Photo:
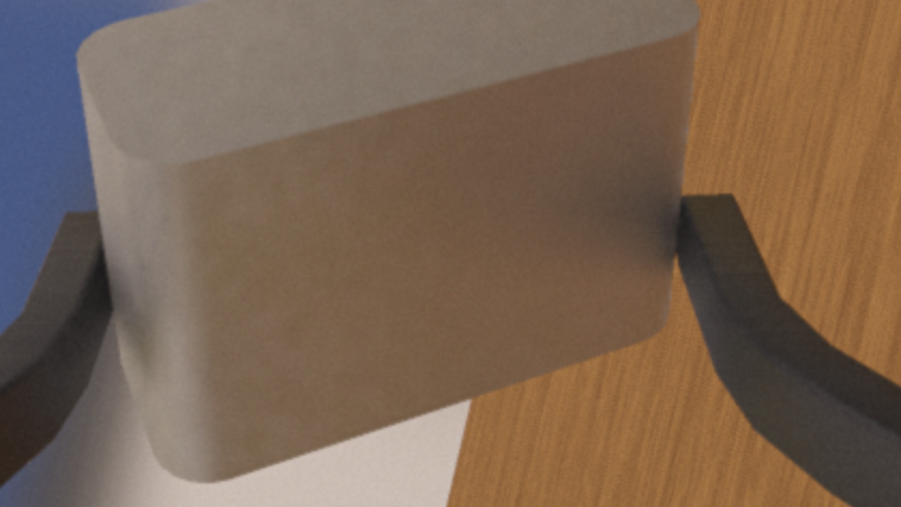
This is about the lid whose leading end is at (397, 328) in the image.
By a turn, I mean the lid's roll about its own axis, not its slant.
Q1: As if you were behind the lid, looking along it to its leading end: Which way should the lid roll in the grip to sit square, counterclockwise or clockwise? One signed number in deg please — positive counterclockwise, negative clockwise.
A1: -23.6
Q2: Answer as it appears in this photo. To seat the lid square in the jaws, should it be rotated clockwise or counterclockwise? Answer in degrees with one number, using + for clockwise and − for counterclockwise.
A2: 23.6
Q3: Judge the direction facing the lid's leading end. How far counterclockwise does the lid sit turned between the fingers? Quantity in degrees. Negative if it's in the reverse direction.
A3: -23.6
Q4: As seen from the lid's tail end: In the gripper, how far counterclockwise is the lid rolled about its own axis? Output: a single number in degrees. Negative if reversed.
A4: 23.6
